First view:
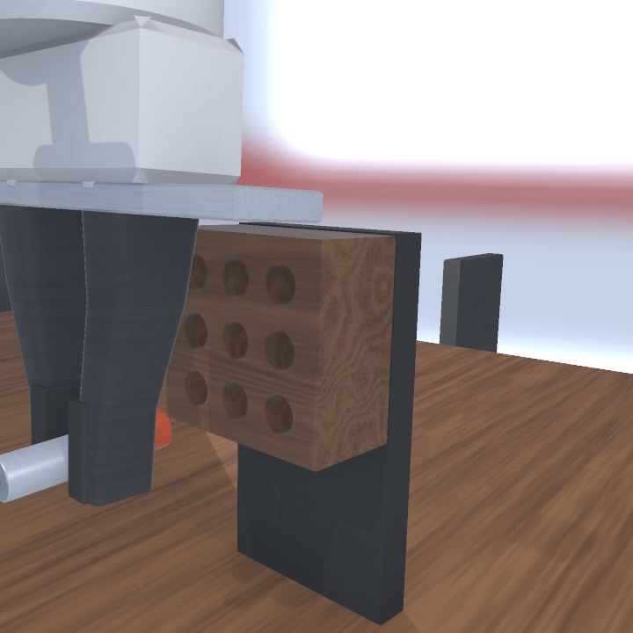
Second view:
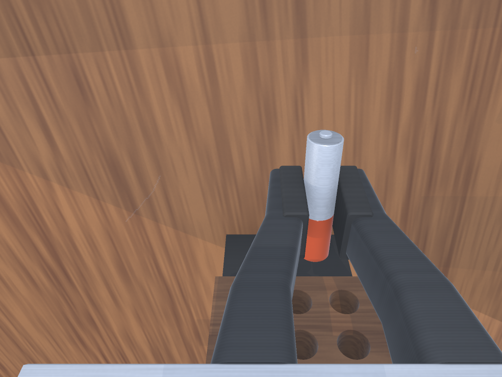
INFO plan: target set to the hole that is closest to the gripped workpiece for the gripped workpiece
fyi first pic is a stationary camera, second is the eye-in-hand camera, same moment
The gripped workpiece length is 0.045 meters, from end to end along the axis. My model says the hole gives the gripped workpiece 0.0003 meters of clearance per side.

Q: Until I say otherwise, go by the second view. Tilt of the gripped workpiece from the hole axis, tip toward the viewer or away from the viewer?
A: Toward
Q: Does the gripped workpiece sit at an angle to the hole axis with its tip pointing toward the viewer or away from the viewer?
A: Toward
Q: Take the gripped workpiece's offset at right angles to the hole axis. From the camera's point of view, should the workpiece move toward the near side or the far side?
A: Toward the near side.
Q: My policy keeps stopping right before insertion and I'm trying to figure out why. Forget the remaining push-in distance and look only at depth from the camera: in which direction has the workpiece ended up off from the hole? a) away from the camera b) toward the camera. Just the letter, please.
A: a
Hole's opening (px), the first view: (234, 400)
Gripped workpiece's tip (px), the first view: (161, 427)
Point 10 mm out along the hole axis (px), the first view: (206, 407)
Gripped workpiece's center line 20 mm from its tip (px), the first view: (93, 449)
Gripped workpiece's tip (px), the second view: (313, 252)
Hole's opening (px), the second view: (297, 301)
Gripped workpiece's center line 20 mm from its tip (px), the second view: (318, 205)
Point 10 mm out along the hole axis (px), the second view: (299, 283)
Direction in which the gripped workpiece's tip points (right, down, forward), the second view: [0.00, 0.84, 0.55]
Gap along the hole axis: 21.9 mm
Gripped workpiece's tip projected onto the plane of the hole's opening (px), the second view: (308, 293)
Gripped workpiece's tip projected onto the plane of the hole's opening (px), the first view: (223, 410)
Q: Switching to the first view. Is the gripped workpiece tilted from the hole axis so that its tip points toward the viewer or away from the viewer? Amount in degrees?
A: Toward, 1°
